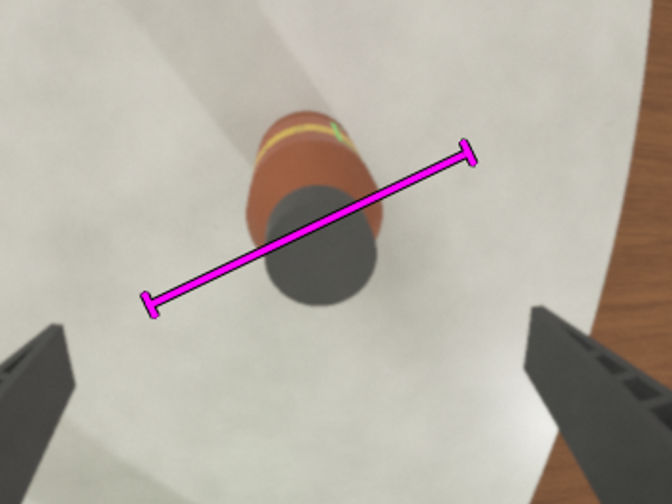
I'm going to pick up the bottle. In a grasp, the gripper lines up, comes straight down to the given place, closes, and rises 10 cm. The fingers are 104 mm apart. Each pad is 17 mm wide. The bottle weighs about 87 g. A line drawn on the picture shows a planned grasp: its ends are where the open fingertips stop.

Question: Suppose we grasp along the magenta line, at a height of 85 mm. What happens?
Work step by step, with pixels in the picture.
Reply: Open fingertips: [149, 305] and [468, 152]
Way in: clear.
The fingers overlap it by 23 mm from their tips.
Width at the pads: 32 mm
Once gripped, the pads press on it about 25° from head-on.
Weight: about 87 g
Center of mass: [310, 189], 1 mm horizontally from the middle of where it's gripped
The pads can hold that.
Answer: It's held firmly, and lifts cleanly.
